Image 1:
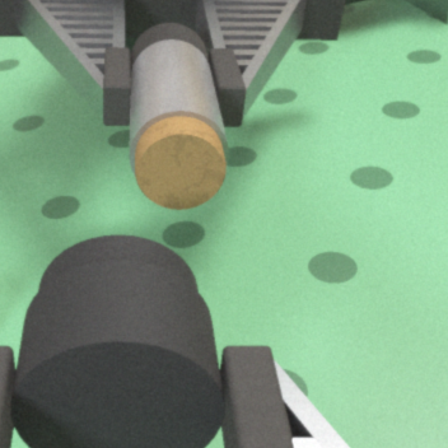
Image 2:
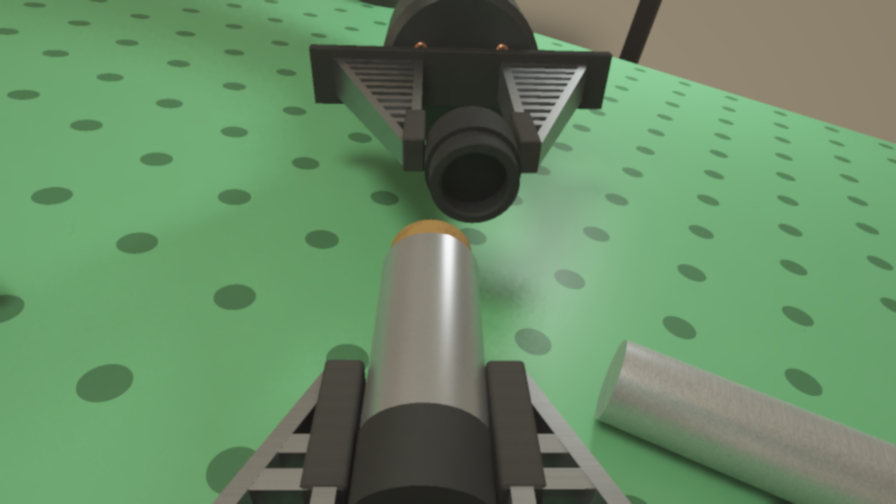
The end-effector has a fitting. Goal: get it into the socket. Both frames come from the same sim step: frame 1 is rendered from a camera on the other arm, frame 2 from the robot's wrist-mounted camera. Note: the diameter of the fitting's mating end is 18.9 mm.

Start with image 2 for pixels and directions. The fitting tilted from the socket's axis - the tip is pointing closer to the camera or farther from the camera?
Closer

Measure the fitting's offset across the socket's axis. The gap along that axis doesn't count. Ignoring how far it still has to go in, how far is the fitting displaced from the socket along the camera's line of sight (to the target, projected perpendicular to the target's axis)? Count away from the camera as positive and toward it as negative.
-2.8 mm

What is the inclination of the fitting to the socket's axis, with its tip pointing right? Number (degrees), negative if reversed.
1

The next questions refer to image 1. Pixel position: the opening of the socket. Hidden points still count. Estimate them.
[118, 296]

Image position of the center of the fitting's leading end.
[180, 173]

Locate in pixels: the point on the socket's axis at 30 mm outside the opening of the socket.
[119, 193]

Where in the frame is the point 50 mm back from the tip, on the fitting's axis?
[170, 79]

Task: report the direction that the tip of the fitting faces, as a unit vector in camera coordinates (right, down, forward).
[0.00, 0.56, -0.83]

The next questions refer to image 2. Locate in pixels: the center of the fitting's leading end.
[431, 251]

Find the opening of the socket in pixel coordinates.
[474, 185]

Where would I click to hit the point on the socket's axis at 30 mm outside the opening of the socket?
[482, 244]

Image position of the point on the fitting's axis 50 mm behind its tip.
[424, 441]

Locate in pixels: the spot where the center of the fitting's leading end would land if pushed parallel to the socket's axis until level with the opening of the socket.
[431, 180]

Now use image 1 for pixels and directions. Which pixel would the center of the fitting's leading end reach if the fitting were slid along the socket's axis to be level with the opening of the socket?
[195, 289]
